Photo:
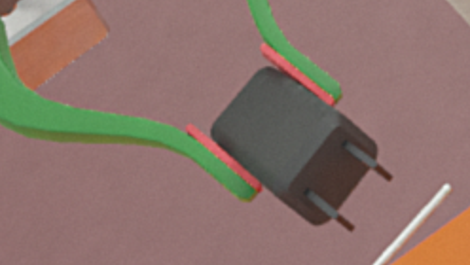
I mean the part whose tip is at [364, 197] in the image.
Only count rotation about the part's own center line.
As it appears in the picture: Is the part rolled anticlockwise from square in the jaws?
yes

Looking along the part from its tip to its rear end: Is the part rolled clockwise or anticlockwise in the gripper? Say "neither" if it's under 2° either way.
anticlockwise

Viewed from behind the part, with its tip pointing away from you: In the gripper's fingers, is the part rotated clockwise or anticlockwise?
clockwise

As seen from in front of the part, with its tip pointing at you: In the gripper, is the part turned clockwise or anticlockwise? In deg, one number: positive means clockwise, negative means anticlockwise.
-5.9
